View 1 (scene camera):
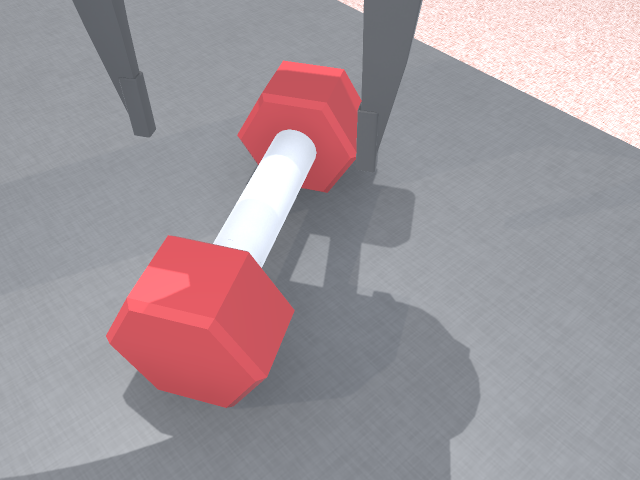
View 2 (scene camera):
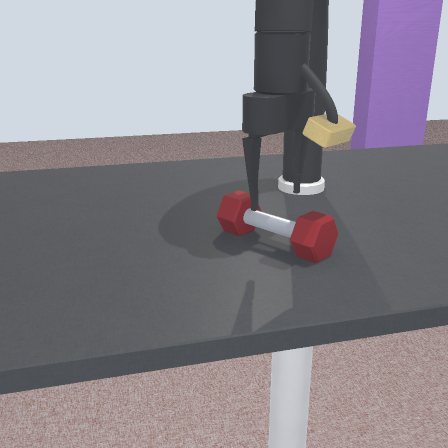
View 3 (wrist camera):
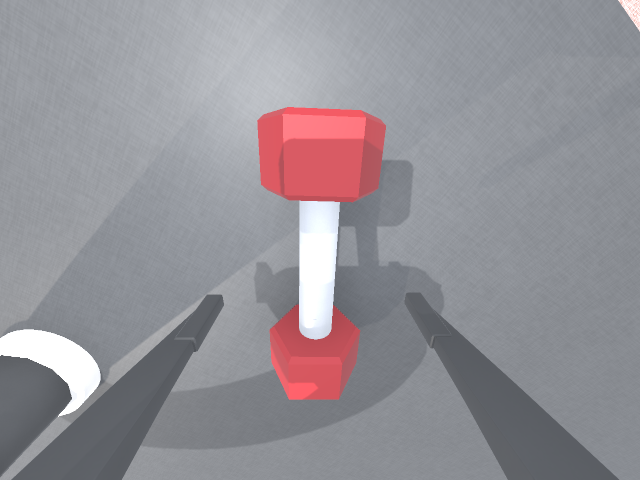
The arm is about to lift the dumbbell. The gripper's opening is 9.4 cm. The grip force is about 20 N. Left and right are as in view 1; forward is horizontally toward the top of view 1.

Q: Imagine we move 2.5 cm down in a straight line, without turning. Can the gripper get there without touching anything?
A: Yes
